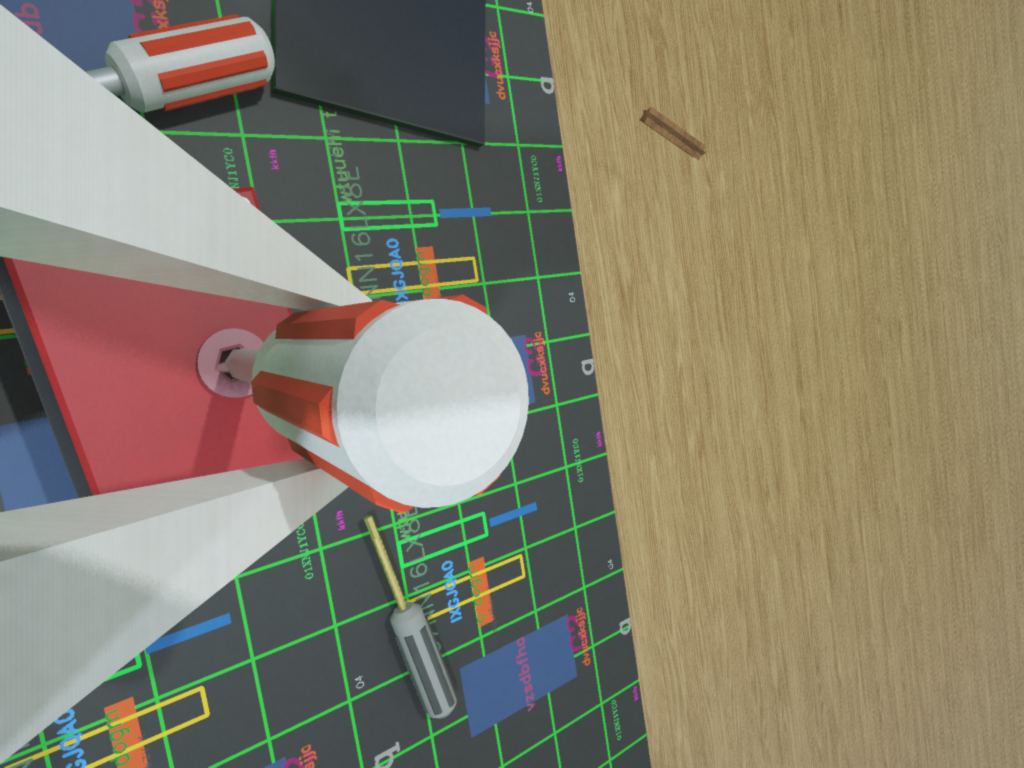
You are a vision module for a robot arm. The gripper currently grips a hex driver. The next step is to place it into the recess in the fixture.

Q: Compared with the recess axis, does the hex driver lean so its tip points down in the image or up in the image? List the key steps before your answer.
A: Tip at [240, 363]
50 mm back along its center line: [276, 370]
If it were straight, that would be at [291, 355]
The difference has a component of 15.6 px down in the image
At about 4.42 px/mm, that's 15.6 / 4.42 = 3.5 mm
Its rear end leans asin(3.5 / 50) = 4° that way, so its tip points up in the image
Answer: up
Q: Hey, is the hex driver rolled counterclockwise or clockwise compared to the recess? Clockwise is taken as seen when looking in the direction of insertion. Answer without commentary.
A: clockwise
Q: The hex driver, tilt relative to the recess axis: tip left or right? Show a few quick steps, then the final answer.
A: Tip at [240, 363]
50 mm back along its center line: [276, 370]
If it were straight, that would be at [291, 355]
The difference has a component of 14.6 px left
At about 4.51 px/mm, that's 14.6 / 4.51 = 3.2 mm
Its rear end leans asin(3.2 / 50) = 4° that way, so its tip points right
Answer: right
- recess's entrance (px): [235, 363]
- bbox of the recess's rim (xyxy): [218, 347, 251, 378]
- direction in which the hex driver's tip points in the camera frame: [-0.52, -0.06, 0.85]
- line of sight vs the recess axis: 12°
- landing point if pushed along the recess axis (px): [238, 363]
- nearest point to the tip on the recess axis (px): [238, 362]
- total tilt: 5°
